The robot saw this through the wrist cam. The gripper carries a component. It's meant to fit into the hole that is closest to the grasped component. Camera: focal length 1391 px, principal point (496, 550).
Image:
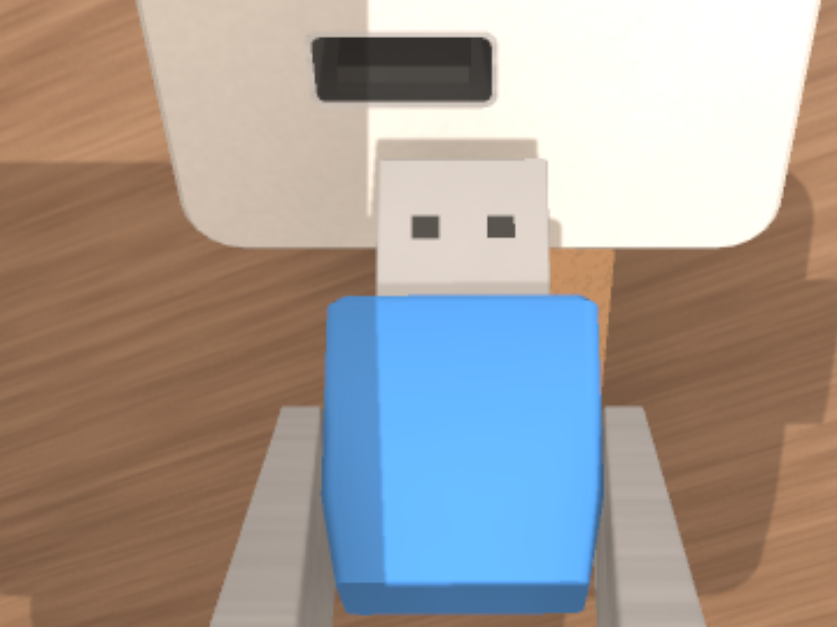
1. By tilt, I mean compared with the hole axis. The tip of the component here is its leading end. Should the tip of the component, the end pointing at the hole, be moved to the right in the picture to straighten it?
Yes

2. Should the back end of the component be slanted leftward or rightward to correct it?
It should be slanted leftward.

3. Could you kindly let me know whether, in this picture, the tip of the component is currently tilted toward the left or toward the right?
The tip is tilted toward the left.

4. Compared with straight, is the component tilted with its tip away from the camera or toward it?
It's tilted with its tip toward the camera.

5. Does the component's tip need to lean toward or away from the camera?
It needs to lean away from the camera.

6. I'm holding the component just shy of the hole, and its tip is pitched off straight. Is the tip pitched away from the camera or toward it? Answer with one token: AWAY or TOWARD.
TOWARD

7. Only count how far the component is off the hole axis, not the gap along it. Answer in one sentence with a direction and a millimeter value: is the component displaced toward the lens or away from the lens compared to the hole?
It is displaced 5.1 mm away from the lens.

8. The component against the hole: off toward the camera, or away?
away

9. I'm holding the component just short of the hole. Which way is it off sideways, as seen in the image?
Right.

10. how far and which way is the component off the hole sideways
4.7 mm right
